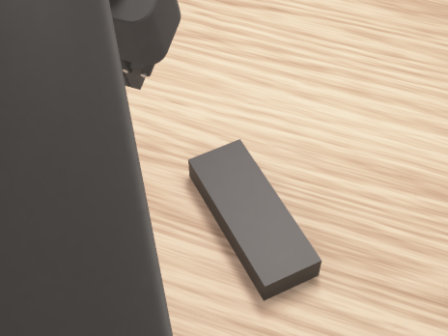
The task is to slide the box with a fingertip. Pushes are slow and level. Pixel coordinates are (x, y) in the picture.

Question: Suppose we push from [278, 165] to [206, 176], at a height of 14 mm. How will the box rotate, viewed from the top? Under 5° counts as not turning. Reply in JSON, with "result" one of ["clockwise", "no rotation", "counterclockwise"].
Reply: {"result": "counterclockwise"}
